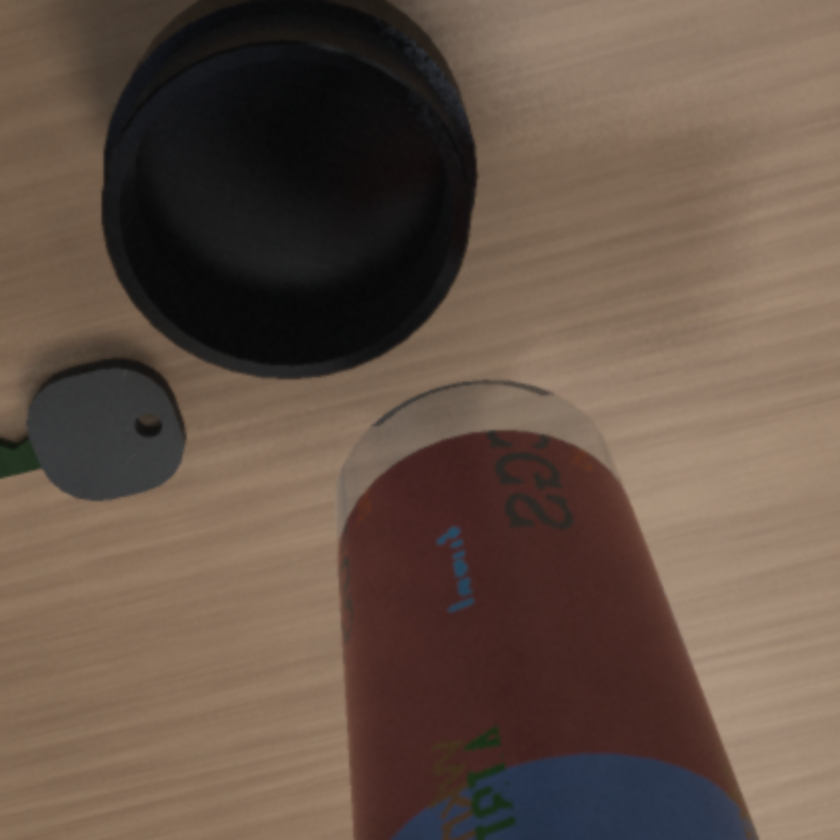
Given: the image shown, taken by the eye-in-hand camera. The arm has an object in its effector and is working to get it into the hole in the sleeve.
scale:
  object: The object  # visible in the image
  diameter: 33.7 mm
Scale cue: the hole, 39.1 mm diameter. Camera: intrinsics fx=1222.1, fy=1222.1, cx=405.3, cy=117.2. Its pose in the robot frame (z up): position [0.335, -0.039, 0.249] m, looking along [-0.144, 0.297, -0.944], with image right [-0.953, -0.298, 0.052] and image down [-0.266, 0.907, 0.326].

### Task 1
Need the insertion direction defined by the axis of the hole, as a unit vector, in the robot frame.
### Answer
[0.00, 0.00, -1.00]
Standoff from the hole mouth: 8.6 mm
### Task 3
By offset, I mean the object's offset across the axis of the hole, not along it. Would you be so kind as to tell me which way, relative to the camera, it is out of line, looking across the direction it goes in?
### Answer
Away from the camera
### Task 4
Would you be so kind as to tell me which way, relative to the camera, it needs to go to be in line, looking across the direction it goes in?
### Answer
Toward the camera
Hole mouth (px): (287, 219)
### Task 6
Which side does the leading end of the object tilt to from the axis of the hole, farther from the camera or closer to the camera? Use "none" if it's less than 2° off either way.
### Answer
Closer
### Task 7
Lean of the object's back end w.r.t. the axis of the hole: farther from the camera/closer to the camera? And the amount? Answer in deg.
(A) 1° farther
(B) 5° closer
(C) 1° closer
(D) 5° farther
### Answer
D
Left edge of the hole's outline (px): (121, 231)
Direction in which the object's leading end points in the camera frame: [-0.09, -0.40, 0.91]
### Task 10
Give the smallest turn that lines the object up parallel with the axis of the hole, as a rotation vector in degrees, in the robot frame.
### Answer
[4, 4, 0]
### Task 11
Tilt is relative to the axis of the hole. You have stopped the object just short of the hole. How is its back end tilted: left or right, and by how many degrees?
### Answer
Right, 2°
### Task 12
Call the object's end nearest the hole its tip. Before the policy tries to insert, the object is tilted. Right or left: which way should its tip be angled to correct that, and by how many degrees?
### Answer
Right, 2 degrees
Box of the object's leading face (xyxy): [351, 384, 594, 580]
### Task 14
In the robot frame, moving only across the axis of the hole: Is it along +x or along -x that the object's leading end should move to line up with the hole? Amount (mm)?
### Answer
+x, 30.1 mm
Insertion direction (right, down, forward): [-0.05, -0.33, 0.94]
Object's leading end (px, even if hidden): (473, 486)
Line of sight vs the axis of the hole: 24°
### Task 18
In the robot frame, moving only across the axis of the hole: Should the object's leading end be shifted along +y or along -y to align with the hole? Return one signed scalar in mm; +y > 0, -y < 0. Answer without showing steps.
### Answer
-23.8
